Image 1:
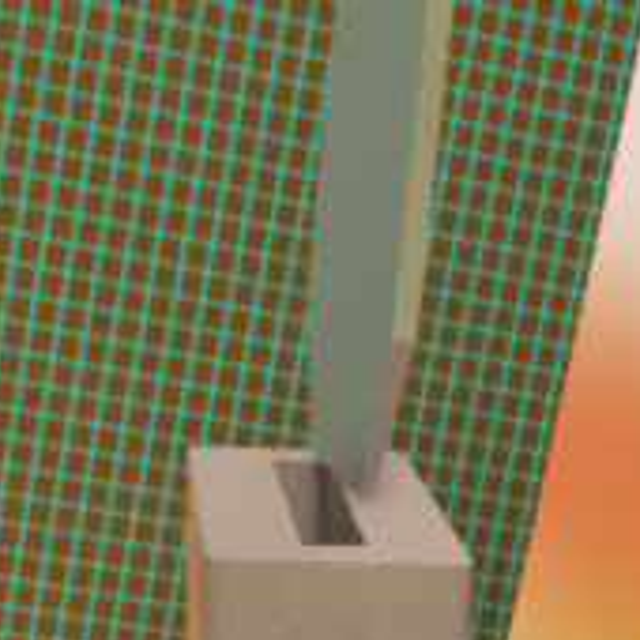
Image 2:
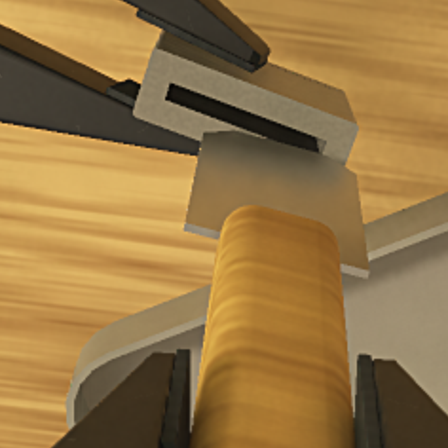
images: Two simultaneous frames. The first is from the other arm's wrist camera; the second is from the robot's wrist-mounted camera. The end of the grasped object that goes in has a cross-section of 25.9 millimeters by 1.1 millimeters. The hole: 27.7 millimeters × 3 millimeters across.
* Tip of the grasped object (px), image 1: (340, 474)
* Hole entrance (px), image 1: (315, 499)
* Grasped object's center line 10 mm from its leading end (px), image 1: (361, 272)
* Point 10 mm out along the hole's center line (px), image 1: (320, 288)
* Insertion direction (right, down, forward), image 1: [-0.04, 0.94, 0.34]
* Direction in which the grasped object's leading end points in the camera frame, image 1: [-0.12, 0.94, 0.33]
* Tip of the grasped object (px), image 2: (279, 144)
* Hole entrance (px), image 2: (246, 120)
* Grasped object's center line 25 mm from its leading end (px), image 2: (278, 185)
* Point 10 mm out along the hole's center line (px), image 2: (246, 130)
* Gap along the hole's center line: 0.3 mm
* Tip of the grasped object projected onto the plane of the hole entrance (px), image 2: (279, 143)
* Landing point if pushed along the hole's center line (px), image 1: (340, 481)

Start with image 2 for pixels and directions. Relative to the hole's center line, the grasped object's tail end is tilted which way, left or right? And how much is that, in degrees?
2° left

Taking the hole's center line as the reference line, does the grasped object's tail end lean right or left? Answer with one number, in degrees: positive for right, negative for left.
-2

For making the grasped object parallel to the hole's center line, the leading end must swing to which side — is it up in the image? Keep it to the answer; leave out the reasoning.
No

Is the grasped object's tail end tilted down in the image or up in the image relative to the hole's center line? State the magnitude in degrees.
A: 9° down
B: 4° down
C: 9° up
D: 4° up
B

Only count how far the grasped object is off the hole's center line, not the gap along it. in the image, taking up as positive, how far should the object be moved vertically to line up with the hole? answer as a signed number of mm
+3.9 mm

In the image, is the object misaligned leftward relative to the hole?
No

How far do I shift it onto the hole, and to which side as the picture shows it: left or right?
5.5 mm to the left

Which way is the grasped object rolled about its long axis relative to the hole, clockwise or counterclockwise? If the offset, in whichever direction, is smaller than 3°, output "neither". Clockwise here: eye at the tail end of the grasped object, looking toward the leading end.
Counterclockwise

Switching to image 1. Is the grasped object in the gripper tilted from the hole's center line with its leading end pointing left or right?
Left

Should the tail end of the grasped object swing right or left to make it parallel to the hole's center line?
Left
